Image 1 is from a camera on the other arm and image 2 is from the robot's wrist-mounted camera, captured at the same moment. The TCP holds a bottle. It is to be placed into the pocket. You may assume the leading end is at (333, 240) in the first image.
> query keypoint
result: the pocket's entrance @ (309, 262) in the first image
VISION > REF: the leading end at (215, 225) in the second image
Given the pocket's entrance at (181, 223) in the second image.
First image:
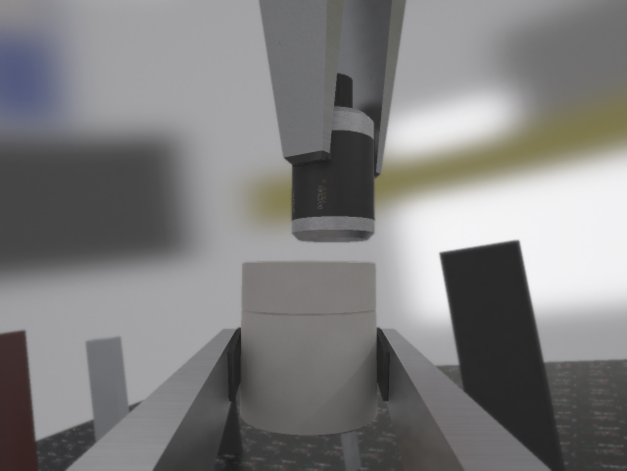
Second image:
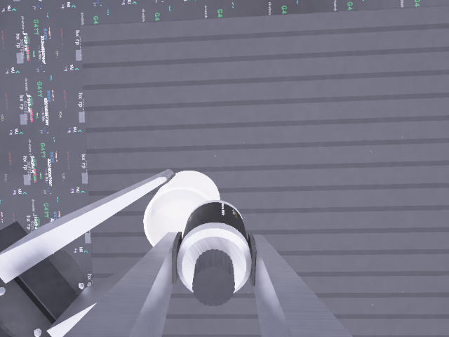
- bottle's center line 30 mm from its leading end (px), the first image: (332, 143)
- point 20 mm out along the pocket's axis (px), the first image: (309, 189)
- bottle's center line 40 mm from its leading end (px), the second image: (214, 270)
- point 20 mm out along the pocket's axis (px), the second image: (176, 241)
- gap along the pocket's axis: 0.71 cm
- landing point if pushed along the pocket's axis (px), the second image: (215, 220)
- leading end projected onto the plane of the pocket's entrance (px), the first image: (333, 263)

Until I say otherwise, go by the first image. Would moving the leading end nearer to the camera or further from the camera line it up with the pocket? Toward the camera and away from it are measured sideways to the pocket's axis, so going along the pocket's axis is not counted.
nearer

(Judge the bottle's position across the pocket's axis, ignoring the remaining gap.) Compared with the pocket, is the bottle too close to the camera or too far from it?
Too far

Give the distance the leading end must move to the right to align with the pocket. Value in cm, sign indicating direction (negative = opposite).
-0.69

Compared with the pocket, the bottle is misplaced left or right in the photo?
Right
